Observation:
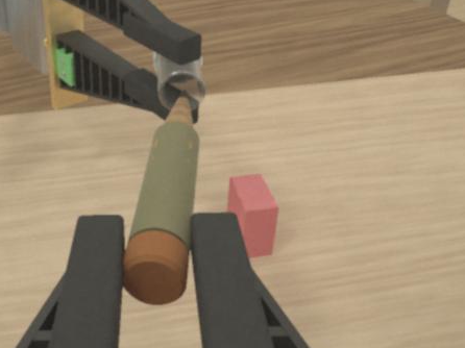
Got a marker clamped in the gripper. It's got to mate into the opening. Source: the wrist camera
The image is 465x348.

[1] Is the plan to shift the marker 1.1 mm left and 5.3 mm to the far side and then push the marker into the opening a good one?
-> Not yet. Swing the marker's tail end 8 deg right, pivoting on its leading end. Then make that move, and slide it straight in.
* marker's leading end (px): (184, 91)
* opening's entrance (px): (181, 92)
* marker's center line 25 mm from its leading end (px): (178, 127)
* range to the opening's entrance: 20.1 cm
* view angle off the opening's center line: 28 deg
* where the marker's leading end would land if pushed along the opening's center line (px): (182, 80)
